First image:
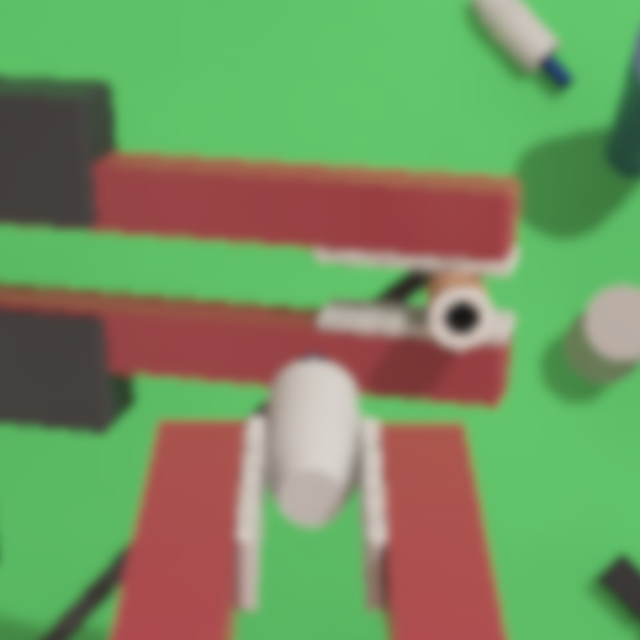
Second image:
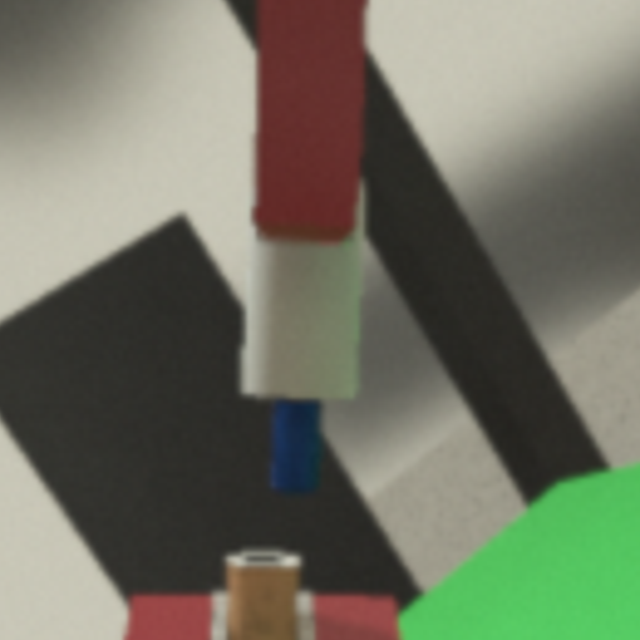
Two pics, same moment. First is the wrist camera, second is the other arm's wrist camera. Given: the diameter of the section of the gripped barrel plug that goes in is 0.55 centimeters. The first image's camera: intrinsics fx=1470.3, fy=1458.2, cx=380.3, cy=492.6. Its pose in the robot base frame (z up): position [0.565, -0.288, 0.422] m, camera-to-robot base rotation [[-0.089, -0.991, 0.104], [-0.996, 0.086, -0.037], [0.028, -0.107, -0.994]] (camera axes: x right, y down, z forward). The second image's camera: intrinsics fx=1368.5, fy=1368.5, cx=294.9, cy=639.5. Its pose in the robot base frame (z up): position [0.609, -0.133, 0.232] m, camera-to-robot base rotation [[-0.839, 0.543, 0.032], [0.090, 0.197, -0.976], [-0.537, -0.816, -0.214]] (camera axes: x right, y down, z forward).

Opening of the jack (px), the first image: (461, 318)
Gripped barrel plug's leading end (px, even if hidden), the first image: (313, 369)
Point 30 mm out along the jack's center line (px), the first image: (481, 395)
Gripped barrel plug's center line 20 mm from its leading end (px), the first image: (312, 429)
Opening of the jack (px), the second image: (263, 560)
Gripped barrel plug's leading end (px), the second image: (295, 493)
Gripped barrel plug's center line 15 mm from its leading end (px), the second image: (300, 357)
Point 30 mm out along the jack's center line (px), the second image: (265, 325)
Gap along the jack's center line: 12 mm
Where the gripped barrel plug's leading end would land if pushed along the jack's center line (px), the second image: (294, 595)
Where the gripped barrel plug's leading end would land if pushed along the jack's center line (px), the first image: (313, 340)
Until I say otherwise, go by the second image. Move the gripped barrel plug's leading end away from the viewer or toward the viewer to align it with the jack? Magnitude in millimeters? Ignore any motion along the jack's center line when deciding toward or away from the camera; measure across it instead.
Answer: 22 mm away
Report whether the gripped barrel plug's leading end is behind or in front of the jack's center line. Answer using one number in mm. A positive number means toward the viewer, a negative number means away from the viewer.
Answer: 22
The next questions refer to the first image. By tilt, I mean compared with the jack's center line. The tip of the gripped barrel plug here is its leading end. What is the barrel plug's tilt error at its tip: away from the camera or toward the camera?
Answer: The tip is off by 2° toward the camera.
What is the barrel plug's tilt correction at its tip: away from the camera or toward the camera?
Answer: The tip needs 2° away from the camera.
